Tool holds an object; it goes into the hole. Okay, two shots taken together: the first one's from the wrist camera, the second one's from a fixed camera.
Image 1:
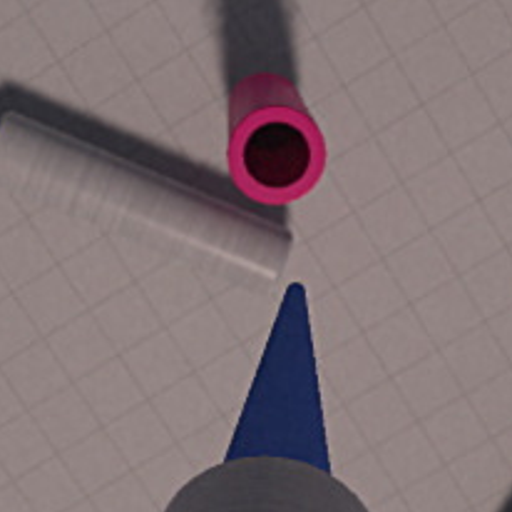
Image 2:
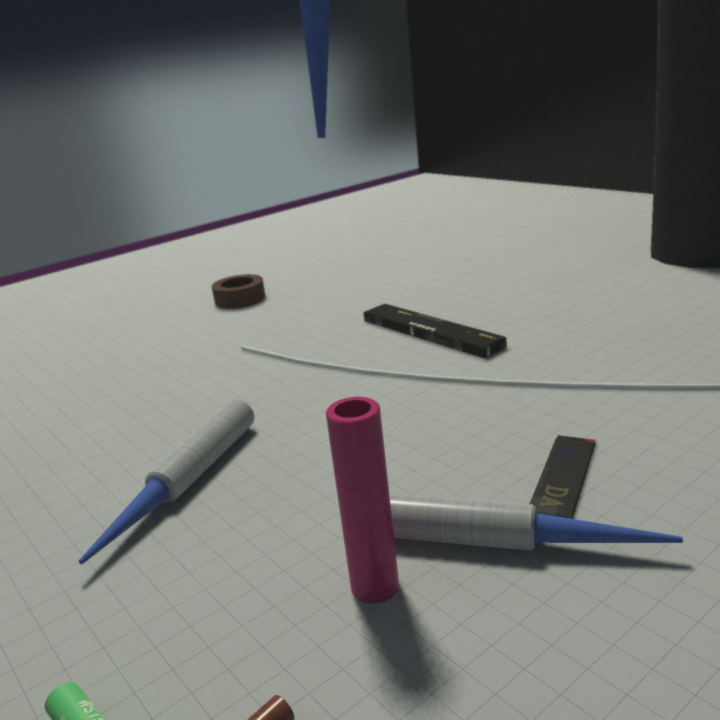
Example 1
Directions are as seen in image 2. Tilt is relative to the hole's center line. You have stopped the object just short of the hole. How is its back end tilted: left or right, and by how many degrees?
Right, 5°

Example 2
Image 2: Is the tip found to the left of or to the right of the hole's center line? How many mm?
right, 1 mm

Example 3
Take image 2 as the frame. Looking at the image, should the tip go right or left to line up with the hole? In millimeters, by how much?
left, 1 mm

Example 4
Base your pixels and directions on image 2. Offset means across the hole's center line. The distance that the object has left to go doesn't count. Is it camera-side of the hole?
No.

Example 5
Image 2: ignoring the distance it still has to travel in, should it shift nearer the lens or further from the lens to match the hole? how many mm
nearer the lens, 3 mm

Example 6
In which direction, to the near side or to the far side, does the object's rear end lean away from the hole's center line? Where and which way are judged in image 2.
far side

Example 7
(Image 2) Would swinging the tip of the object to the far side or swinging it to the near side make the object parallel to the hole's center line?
far side
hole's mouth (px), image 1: x=276, y=155
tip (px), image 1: x=295, y=291
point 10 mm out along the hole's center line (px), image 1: x=279, y=164
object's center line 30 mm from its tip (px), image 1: x=281, y=427
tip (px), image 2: x=321, y=138
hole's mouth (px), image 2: x=352, y=408
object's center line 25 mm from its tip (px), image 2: x=316, y=35
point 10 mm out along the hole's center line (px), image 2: x=348, y=379
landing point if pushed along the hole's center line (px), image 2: x=354, y=403
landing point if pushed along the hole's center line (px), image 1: x=271, y=172

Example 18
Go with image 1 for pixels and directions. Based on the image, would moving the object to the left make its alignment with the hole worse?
Yes
